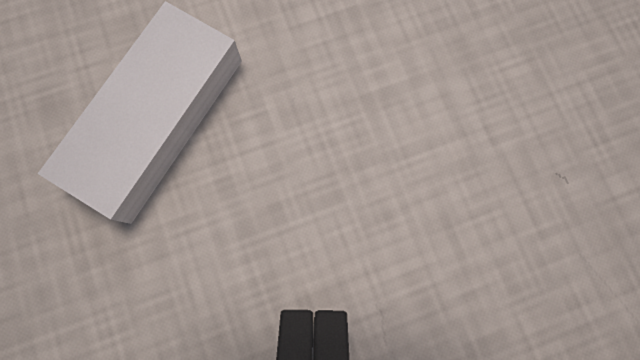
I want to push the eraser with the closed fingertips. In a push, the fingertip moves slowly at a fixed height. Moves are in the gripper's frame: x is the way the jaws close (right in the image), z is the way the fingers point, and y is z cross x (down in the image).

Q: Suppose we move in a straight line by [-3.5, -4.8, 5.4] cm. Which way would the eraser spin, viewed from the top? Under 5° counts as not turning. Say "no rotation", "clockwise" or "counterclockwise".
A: counterclockwise

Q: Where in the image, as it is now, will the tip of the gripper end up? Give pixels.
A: [194, 58]

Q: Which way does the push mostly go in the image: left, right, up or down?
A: up

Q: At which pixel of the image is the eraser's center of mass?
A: [148, 112]

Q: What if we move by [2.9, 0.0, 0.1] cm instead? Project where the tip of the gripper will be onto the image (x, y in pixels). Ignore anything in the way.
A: [428, 330]
